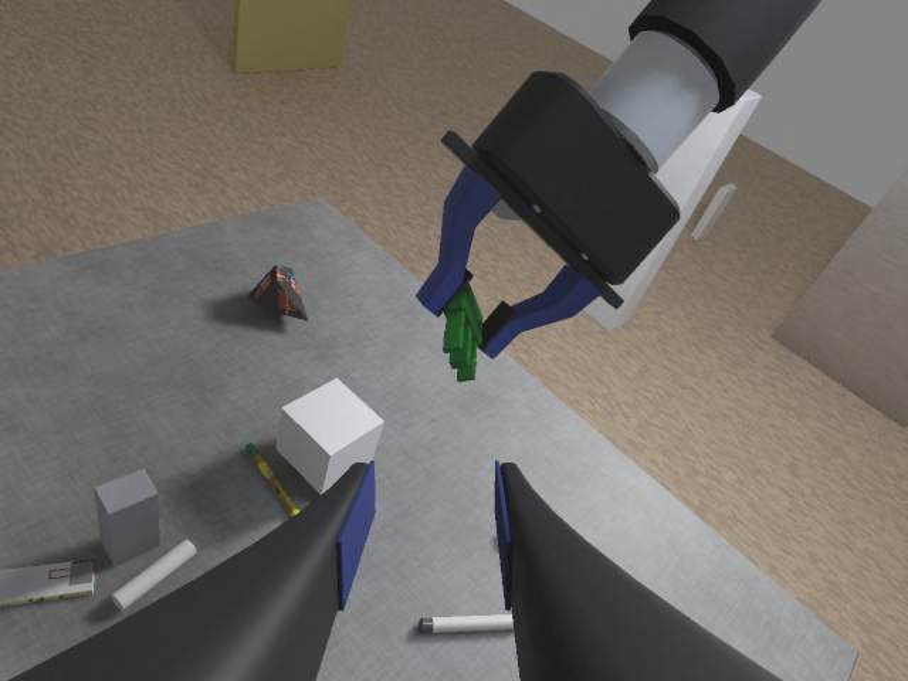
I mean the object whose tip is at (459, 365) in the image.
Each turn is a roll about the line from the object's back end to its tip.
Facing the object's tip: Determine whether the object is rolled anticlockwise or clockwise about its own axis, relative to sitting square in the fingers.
clockwise
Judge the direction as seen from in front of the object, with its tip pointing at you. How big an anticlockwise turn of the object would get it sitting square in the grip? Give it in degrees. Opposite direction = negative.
25
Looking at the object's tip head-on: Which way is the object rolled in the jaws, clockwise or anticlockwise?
clockwise
